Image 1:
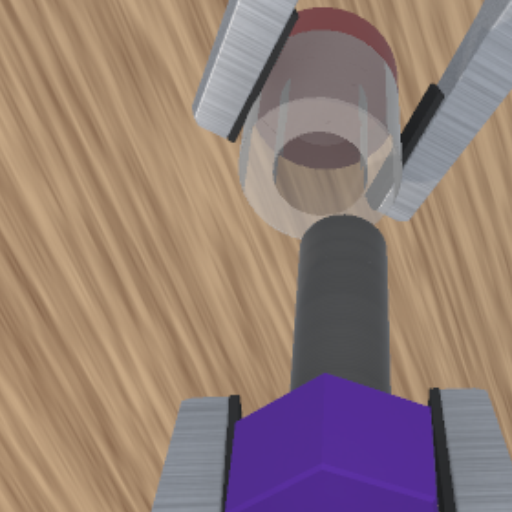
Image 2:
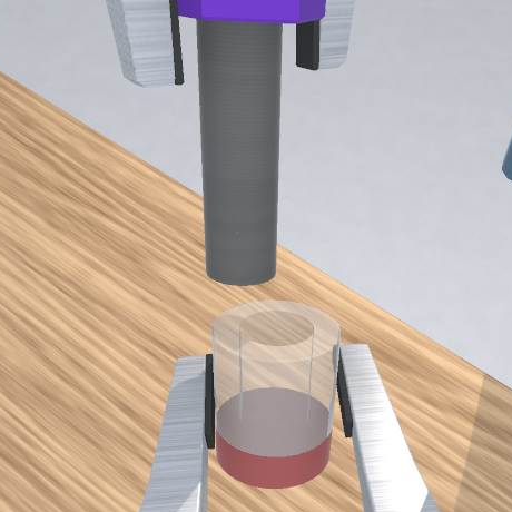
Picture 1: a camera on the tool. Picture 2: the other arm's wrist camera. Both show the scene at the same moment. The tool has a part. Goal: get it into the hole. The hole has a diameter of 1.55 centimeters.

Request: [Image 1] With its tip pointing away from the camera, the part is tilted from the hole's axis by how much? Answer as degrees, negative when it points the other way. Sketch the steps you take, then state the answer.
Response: If it were straight, the part would be seen about 35° from end-on
It's seen about 35° from end-on
Its tail end leans 35 - 35 = 0°
Answer: 0
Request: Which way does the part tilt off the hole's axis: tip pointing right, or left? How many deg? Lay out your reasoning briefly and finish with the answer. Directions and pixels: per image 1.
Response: Tip at (343, 251)
50 mm back along its center line: (338, 480)
If it were straight, that would be at (338, 480)
The difference has a component of 0.0 px left
At about 7.76 px/mm, that's 0.0 / 7.76 = 0.0 mm
Its tail end leans asin(0.0 / 50) = 0° that way
Answer: 0°
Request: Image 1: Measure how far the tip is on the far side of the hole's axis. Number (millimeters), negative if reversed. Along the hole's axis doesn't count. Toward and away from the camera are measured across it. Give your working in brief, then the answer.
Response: Image 1: tip at (343, 251), hole at (320, 174)
Image 2: tip at (241, 271), hole at (276, 327)
Let g be the gap along the axis, d the offset away from image 1's camera, and s the offset to the right in image 1
s ≈ 4.1 mm
In image 1 it looks 11.7 mm out along the axis: 0.52 g + 0.85 d - 0.02 s = 11.7
In image 2 it looks 11.1 mm out along the axis: 0.88 g + 0.4 d - 0.25 s = 11.1
Solving: g = 10.4 mm, d = 7.5 mm
Answer: +7.5
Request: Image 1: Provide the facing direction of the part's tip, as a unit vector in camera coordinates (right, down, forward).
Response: [0.00, -0.72, 0.69]
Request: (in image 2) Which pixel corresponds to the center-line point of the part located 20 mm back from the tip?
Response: (240, 170)
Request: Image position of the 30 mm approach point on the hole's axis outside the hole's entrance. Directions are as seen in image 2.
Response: (281, 180)
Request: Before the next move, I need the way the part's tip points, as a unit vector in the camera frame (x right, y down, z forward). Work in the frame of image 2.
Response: [-0.06, 0.82, 0.56]
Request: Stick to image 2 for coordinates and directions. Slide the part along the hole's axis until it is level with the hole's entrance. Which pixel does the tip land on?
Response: (241, 317)
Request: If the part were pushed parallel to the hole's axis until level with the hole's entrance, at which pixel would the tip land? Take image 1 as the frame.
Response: (344, 215)
